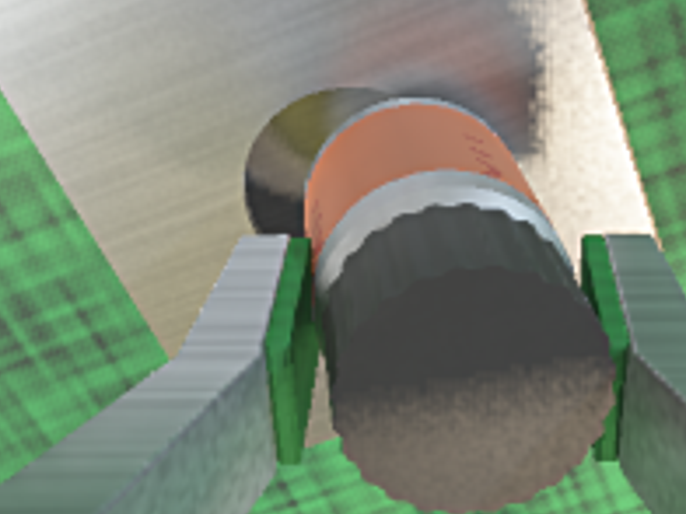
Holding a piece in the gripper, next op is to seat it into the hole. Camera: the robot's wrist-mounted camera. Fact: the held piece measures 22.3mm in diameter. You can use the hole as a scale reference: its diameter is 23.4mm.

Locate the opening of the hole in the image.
[354, 194]
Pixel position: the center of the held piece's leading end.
[410, 197]
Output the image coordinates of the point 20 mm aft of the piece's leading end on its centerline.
[436, 276]
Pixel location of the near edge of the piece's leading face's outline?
[414, 111]
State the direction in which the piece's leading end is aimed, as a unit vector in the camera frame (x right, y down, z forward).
[-0.15, -0.48, 0.86]
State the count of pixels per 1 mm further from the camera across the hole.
8.7
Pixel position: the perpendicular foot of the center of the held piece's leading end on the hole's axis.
[354, 200]
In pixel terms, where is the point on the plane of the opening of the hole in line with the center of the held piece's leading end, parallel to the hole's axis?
[410, 191]
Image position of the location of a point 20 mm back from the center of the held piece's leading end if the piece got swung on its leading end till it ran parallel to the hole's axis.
[411, 293]
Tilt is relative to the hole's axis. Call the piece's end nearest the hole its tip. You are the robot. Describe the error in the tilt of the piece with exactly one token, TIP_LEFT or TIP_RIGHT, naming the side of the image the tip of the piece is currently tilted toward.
TIP_LEFT
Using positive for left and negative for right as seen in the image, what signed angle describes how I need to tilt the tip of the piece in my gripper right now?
-6°
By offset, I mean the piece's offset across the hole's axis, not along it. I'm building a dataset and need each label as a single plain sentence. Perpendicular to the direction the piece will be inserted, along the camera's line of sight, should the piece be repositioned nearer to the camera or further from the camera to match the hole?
It should be repositioned further from the camera.
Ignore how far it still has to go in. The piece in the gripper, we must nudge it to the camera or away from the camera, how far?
Away from the camera, 0.6 mm.
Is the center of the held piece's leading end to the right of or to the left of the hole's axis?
right
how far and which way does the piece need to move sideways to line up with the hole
5.9 mm left
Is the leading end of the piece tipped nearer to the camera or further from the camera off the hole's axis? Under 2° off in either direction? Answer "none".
further
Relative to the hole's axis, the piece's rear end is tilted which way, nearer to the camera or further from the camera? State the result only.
nearer
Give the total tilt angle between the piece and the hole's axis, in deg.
8
